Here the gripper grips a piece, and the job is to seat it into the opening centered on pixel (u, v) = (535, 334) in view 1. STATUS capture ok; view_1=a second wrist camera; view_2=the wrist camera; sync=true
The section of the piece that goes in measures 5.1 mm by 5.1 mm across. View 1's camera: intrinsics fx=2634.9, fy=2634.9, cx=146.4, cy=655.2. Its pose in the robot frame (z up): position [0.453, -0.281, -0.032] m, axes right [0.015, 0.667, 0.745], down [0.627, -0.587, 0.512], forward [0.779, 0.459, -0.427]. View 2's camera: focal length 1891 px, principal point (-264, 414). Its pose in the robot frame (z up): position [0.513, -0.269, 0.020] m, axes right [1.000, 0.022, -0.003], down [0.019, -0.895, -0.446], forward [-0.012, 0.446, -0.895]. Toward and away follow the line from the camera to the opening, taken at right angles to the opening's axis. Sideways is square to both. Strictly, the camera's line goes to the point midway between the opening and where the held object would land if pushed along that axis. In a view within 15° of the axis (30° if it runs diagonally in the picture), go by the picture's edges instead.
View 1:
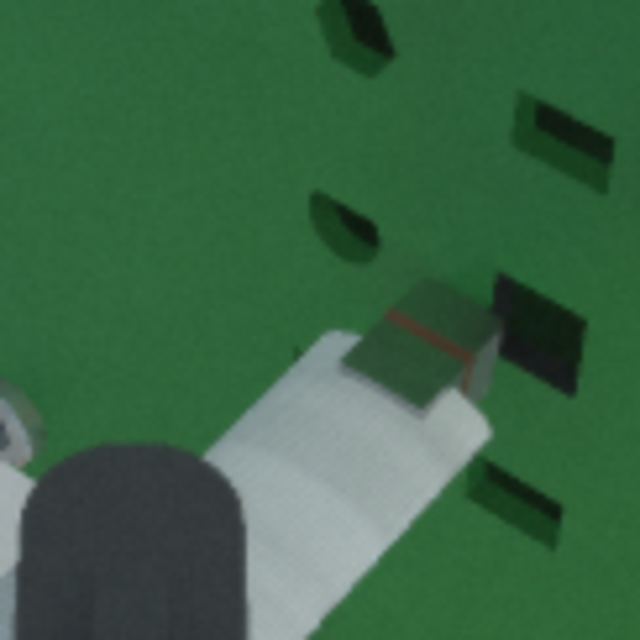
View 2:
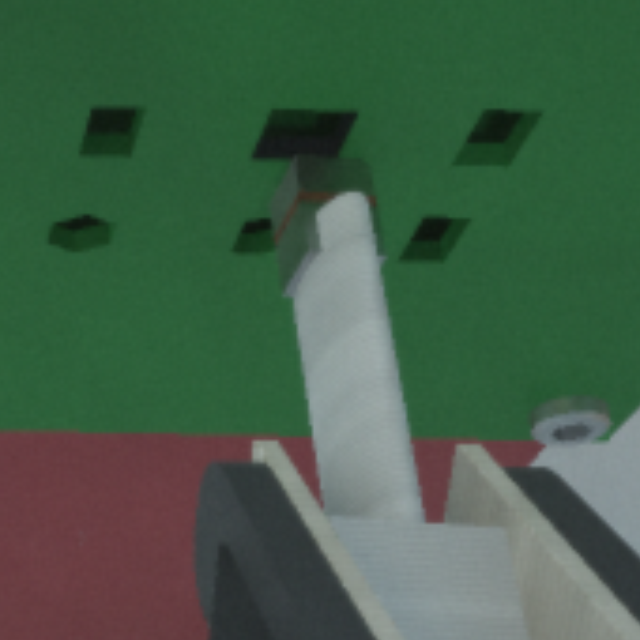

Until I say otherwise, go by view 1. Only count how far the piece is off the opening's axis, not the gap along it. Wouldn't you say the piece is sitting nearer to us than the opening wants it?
No
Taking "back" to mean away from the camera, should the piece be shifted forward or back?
forward
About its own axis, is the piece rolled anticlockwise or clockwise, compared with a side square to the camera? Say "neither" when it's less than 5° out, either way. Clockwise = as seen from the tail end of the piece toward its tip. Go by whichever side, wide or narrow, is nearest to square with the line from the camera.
anticlockwise
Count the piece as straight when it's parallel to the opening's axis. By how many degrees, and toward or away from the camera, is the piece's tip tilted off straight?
3 degrees, away from the camera.
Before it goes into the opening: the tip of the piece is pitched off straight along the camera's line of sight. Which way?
Away from the lens
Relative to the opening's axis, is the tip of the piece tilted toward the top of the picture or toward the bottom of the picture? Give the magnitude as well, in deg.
up, 4°
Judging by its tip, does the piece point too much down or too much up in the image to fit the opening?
up
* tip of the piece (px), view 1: (461, 328)
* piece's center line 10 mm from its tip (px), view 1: (354, 439)
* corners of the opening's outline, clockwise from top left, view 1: (496, 268), (587, 319), (574, 400), (486, 349)
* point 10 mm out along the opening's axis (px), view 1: (414, 442)
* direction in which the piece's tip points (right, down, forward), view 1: [0.60, -0.62, 0.50]
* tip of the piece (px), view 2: (317, 177)
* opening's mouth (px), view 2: (304, 135)
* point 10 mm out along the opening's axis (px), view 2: (321, 266)
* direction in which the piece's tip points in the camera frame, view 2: [0.03, -0.85, 0.52]
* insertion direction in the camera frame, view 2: [0.02, -0.89, 0.45]
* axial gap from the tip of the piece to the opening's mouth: 0.4 mm
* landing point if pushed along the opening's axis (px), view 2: (316, 172)
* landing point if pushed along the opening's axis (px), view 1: (466, 324)
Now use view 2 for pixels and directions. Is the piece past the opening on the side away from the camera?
Yes
